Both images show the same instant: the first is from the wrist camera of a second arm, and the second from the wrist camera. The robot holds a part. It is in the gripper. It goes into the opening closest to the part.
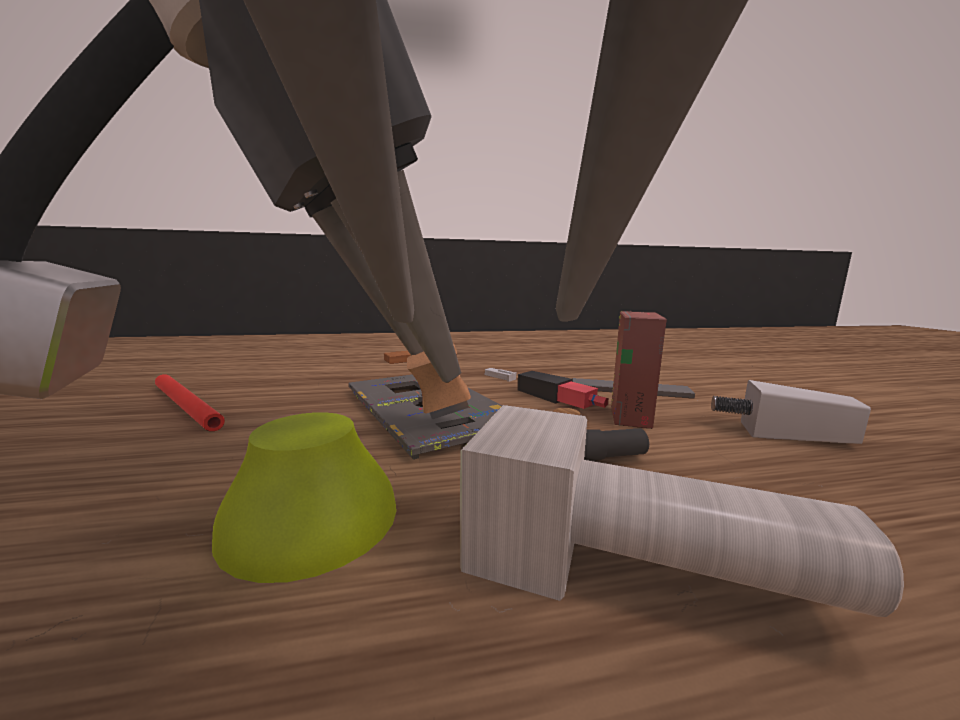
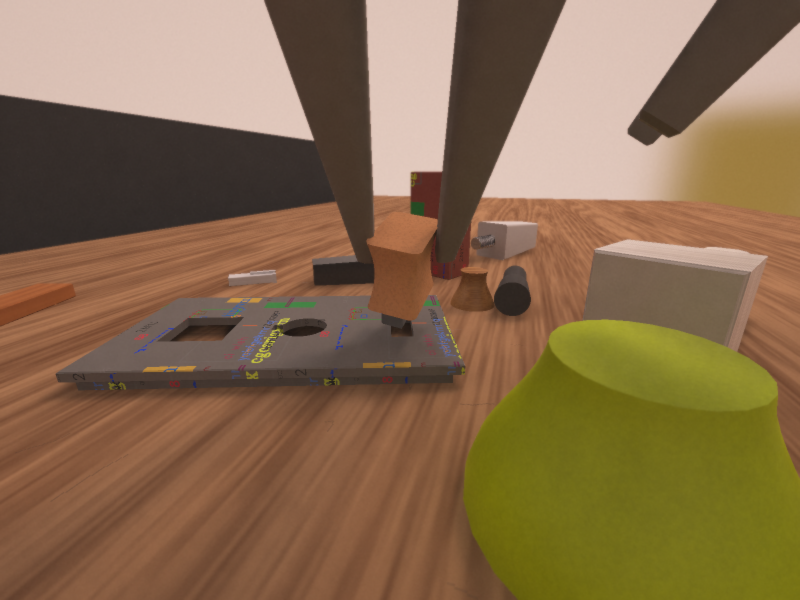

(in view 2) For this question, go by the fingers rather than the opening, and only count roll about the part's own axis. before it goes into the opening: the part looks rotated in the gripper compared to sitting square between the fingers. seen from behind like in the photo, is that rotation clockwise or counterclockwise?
clockwise
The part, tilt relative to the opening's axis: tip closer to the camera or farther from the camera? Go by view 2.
farther
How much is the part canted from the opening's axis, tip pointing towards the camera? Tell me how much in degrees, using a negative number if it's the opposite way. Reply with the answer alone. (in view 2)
-19
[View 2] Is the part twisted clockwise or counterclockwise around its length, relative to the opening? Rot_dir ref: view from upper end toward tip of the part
clockwise
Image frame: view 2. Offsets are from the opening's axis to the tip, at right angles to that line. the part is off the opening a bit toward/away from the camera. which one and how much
toward, 3.4 mm
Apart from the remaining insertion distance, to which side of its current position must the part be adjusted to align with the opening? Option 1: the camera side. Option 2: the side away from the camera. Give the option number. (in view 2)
2
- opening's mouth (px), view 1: [455, 422]
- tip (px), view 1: [449, 410]
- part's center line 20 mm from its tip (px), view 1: [439, 379]
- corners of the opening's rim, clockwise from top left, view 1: [434, 423], [468, 416], [475, 421], [441, 428]
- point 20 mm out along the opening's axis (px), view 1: [455, 389]
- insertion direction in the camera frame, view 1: [-0.02, 0.97, 0.22]
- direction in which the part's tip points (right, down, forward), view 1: [0.25, 0.88, 0.40]
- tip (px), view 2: [401, 310]
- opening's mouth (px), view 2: [401, 325]
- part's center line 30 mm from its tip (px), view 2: [404, 243]
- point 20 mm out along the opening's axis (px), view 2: [401, 278]
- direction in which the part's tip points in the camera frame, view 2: [-0.04, 0.79, 0.61]
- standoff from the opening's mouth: 8.0 mm
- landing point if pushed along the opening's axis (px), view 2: [401, 328]
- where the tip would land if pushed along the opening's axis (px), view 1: [449, 423]
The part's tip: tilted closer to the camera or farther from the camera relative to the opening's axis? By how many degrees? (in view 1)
farther, 10 deg
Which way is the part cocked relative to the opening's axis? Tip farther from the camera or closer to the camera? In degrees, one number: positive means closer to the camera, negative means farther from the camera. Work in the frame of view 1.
-10
